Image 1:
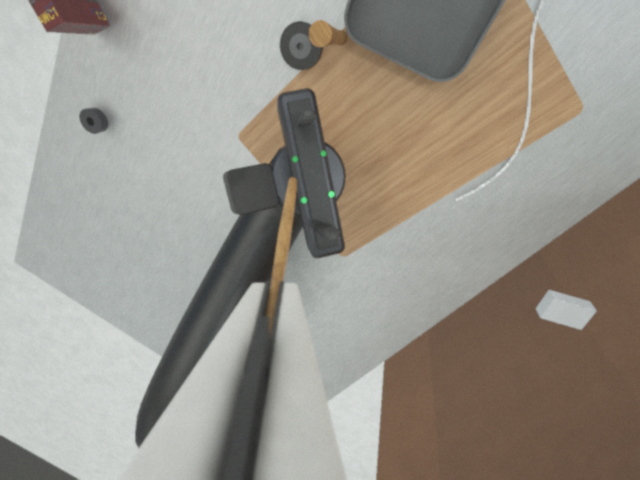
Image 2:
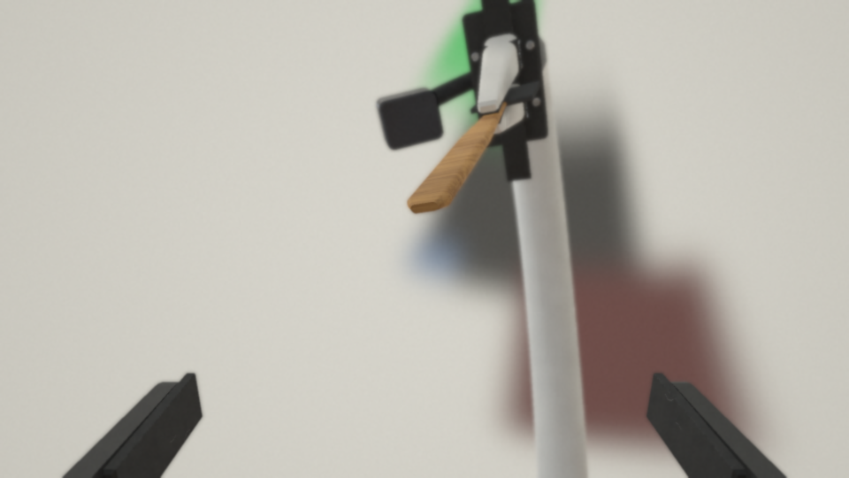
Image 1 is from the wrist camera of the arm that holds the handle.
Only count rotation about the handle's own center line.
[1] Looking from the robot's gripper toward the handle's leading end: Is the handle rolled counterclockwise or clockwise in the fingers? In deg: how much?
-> clockwise, 4°
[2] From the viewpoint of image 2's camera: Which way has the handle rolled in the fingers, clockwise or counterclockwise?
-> counterclockwise
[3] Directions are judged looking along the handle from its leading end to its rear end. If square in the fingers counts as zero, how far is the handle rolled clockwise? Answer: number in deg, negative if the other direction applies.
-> -4
